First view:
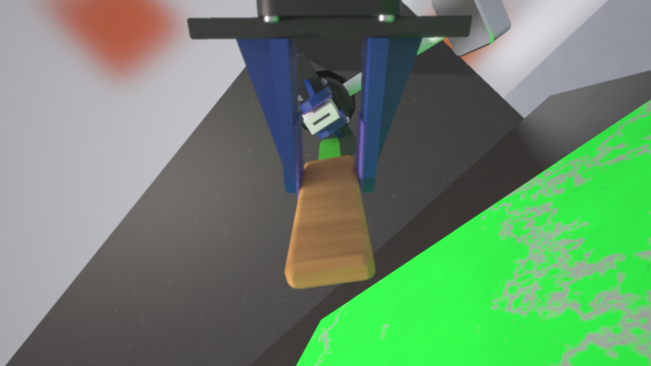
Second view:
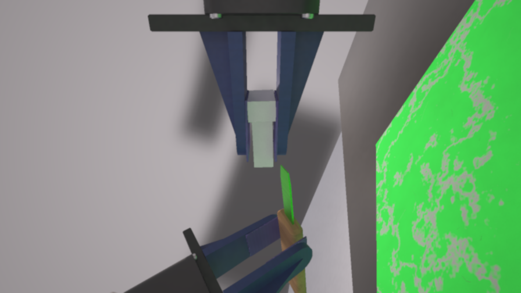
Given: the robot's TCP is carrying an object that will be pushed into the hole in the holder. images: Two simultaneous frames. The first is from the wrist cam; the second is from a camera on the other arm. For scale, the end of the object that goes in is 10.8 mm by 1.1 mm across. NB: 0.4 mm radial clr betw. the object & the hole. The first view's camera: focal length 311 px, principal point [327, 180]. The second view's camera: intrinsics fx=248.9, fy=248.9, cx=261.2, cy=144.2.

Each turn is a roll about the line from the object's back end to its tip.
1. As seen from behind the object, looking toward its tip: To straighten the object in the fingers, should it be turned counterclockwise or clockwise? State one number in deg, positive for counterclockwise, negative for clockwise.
-9.9

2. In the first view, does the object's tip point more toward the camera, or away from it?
Away

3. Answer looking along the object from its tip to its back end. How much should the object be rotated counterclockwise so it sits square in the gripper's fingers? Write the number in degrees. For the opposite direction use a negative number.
+9.9
